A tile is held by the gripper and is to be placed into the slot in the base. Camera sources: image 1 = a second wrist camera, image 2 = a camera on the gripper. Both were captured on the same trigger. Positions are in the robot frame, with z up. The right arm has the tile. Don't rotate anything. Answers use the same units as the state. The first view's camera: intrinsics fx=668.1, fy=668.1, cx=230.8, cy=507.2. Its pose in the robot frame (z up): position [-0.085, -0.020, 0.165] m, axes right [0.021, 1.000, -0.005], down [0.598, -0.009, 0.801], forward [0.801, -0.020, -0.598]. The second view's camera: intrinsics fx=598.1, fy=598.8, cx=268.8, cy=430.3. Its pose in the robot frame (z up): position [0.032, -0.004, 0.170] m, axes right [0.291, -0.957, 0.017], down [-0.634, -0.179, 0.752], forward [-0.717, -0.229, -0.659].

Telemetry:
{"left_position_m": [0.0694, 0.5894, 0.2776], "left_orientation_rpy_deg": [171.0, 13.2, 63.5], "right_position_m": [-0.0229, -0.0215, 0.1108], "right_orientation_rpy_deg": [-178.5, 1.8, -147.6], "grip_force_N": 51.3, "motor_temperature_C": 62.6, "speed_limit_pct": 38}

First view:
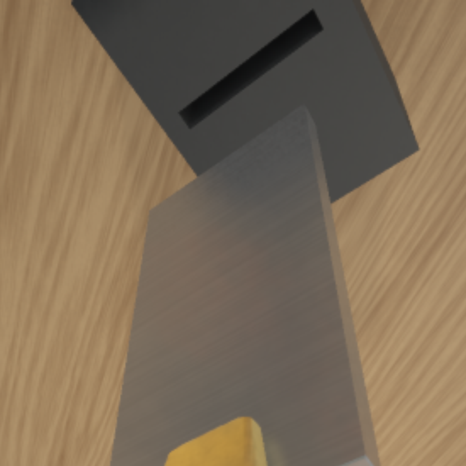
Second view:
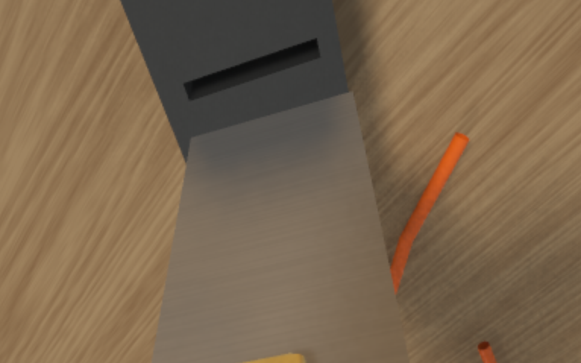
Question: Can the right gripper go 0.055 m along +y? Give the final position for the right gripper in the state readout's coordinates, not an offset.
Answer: [-0.0229, 0.0335, 0.1108]
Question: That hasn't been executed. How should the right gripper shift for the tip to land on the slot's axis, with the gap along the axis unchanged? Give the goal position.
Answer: [-0.0257, -0.0173, 0.1108]
